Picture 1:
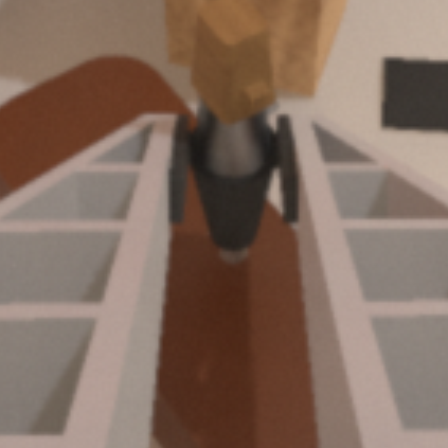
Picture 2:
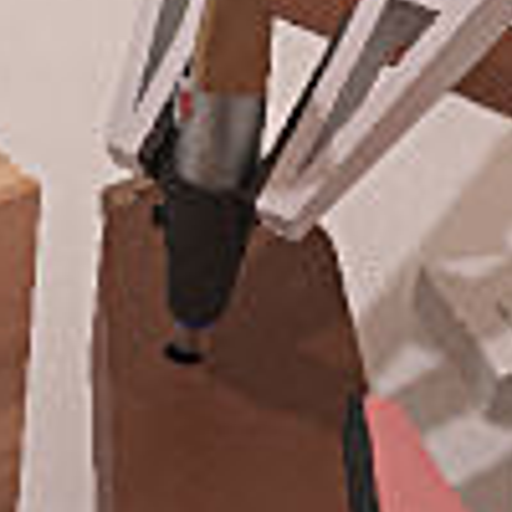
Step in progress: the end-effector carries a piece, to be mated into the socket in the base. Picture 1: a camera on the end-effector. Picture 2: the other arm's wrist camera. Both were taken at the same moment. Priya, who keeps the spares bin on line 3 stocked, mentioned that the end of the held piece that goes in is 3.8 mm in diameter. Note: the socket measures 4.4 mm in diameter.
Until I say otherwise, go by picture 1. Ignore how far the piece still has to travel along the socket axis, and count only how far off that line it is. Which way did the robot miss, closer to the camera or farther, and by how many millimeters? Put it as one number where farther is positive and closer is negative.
-1.7 mm
